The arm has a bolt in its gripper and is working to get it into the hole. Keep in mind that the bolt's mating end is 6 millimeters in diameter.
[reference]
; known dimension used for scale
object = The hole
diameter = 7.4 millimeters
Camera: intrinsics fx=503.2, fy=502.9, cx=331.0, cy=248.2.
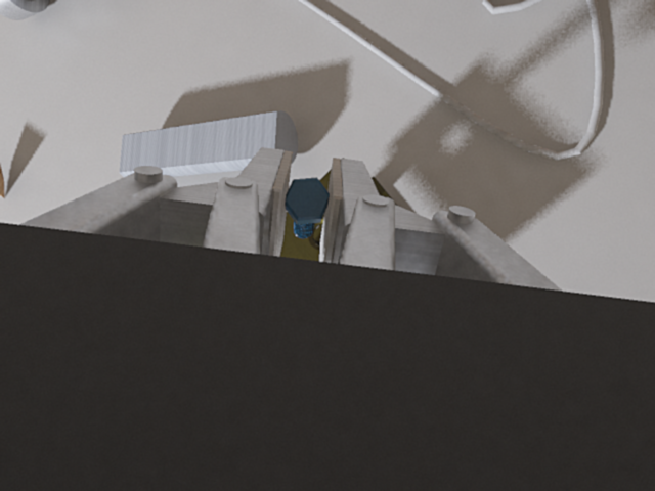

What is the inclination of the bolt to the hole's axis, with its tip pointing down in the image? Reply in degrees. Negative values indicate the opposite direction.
10
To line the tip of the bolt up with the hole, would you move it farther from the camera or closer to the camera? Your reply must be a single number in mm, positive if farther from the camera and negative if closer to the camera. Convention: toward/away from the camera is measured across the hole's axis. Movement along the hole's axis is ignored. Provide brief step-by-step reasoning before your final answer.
Tip at (303, 229), hole at (321, 234)
Gap along the axis ≈ 8.2 mm
Pushed straight in, it lands at (316, 233)
Its miss has a component of 5.1 px farther from the camera
Scale that way ≈ 2.8 px/mm
Offset = 5.1 / 2.8 = 1.8 mm
Answer: -1.8
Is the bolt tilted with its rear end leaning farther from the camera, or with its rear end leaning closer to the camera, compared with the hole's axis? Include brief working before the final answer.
Tip at (303, 229)
30 mm back along its center line: (306, 208)
If it were straight, that would be at (242, 211)
The difference has a component of 50.2 px closer to the camera
At about 3.41 px/mm, that's 50.2 / 3.41 = 14.7 mm
Its rear end leans asin(14.7 / 30) = 29° that way, so its tip points farther from the camera
Answer: closer
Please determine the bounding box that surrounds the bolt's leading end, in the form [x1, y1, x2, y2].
[293, 219, 313, 238]
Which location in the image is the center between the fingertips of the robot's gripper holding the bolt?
(307, 199)
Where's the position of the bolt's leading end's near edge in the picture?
(312, 232)
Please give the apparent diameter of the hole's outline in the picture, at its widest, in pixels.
24
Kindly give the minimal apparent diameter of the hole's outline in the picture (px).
21
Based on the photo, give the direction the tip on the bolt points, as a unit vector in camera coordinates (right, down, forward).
[-0.08, 0.13, 0.99]
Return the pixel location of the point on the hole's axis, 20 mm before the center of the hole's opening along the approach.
(287, 224)
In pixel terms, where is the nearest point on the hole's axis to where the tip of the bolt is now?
(308, 230)
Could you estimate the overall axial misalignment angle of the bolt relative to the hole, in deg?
31
